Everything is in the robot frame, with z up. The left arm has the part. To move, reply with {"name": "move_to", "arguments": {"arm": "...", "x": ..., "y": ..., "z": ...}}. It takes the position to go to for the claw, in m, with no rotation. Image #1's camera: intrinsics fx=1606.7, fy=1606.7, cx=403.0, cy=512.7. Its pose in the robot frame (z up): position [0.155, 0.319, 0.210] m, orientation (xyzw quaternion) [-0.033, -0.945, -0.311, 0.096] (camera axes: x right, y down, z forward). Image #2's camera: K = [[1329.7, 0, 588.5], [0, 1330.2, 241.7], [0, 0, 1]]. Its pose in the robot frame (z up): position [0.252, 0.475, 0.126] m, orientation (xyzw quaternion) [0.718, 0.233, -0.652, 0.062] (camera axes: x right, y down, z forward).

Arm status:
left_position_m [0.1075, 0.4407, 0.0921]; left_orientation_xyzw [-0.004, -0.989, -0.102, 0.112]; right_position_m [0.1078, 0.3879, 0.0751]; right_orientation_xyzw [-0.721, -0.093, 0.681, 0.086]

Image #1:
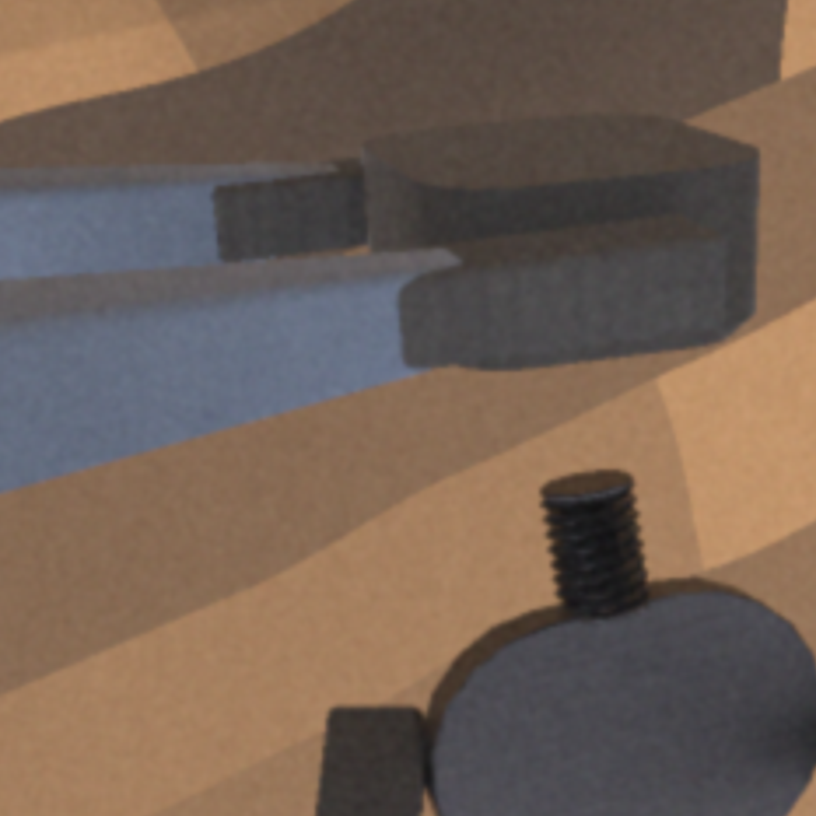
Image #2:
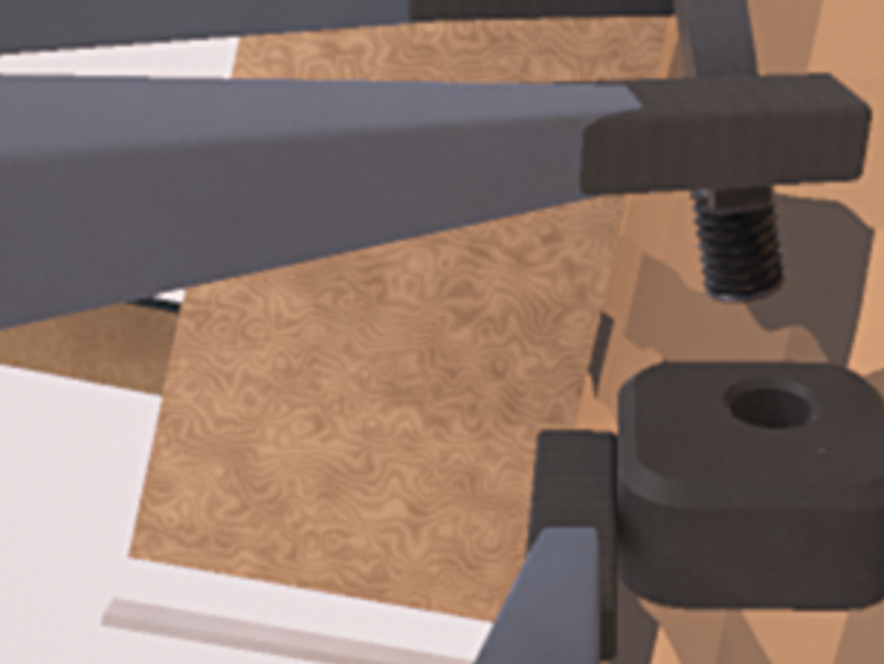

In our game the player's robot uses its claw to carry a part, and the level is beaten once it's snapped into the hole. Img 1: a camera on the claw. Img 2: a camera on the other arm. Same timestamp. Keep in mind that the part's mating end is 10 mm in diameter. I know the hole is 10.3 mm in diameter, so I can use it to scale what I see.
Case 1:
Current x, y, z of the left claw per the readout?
[0.1075, 0.4407, 0.0921]
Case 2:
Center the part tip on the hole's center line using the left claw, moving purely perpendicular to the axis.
{"name": "move_to", "arguments": {"arm": "left", "x": 0.1064, "y": 0.4418, "z": 0.0878}}
